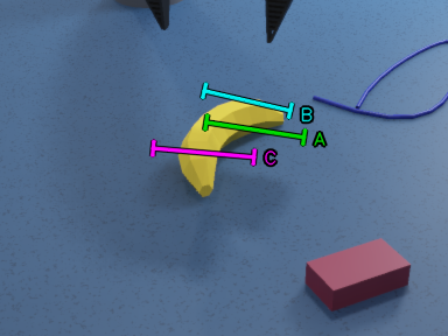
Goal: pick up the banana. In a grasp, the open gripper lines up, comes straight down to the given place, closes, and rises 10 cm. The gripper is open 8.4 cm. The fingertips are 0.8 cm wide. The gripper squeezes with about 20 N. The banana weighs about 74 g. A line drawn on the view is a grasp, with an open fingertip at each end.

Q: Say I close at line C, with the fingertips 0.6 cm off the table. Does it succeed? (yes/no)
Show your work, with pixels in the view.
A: Open fingertips: (153, 148) and (253, 157)
Way in: clear.
The fingers overlap it by 2.2 cm from their tips.
Width at the pads: 3.3 cm
Once gripped, the pads press on it about 5° from head-on.
Weight: about 74 g
Center of mass: (219, 136), 2.1 cm horizontally from the middle of where it's gripped
The pads can hold that.
Answer: yes
